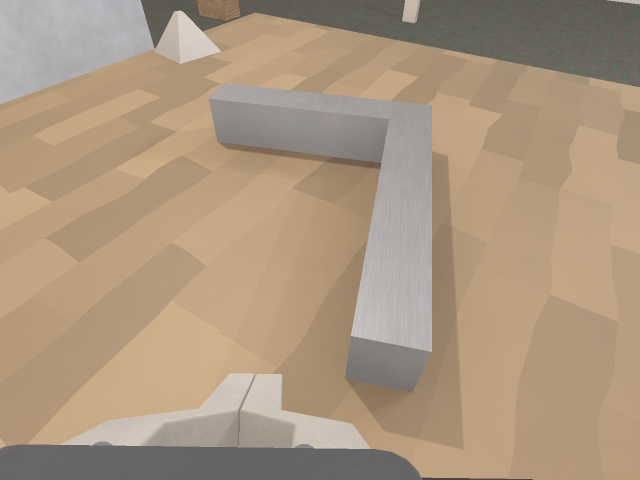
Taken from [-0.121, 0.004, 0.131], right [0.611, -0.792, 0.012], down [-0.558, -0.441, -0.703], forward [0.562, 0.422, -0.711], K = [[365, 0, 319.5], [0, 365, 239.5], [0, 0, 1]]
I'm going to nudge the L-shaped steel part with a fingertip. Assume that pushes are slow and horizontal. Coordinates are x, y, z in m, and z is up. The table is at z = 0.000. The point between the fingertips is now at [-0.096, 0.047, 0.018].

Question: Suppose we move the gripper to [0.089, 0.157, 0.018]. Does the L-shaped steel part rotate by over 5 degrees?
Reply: Yes.

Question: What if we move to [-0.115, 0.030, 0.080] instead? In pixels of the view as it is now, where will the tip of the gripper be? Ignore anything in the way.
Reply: [191, 392]

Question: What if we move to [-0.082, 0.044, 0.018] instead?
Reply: [291, 360]
